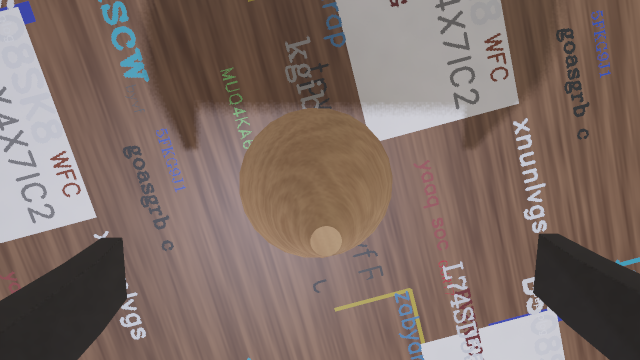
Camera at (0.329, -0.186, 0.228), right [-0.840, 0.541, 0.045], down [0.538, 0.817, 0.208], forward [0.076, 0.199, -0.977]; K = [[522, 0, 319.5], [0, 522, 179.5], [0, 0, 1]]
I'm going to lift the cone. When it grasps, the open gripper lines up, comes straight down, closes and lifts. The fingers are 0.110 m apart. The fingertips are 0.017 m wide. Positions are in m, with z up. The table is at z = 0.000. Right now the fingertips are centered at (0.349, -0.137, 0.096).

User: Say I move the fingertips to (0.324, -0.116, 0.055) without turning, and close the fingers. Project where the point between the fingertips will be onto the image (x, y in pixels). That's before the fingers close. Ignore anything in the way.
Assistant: (417, 232)

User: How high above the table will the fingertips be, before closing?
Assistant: 0.055 m

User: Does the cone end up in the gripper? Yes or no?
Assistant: Yes
